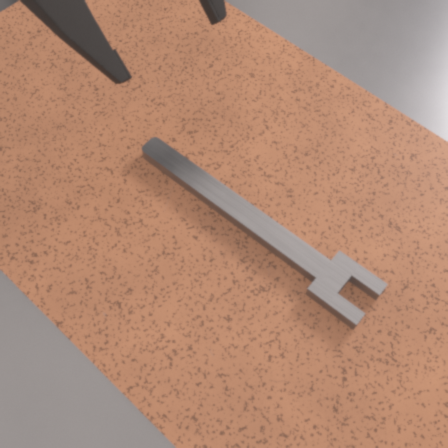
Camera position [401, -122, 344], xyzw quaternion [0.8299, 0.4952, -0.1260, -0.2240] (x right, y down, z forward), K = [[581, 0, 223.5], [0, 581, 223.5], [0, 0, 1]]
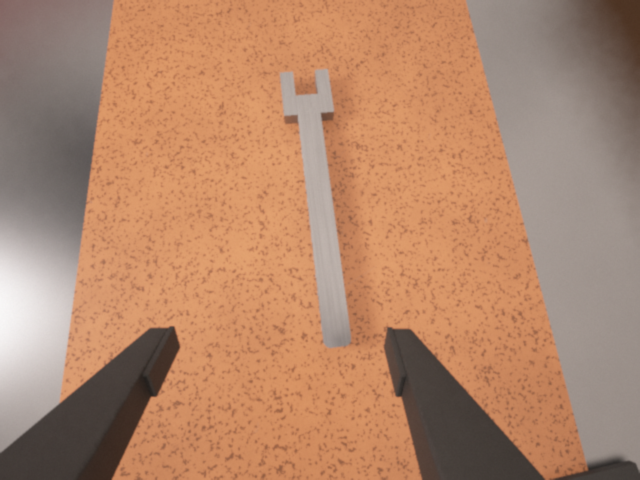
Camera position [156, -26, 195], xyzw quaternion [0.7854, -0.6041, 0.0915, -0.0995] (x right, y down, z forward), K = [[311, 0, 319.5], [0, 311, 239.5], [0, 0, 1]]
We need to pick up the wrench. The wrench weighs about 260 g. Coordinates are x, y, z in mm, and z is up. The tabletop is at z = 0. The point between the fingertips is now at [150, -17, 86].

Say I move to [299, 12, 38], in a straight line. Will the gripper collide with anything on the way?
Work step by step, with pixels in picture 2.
Path of the gripper's tip: [282, 336] to [313, 76]
Height above the table: 86 mm to 38 mm
Nothing is in the way.
Answer: No

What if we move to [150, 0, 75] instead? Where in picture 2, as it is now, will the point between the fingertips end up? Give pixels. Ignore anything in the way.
[242, 323]

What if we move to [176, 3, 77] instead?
[255, 253]

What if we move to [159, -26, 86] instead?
[314, 316]

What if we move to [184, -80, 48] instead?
[439, 296]

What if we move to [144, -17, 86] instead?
[277, 354]

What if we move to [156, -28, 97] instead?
[321, 327]

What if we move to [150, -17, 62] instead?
[288, 334]

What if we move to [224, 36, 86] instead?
[208, 116]
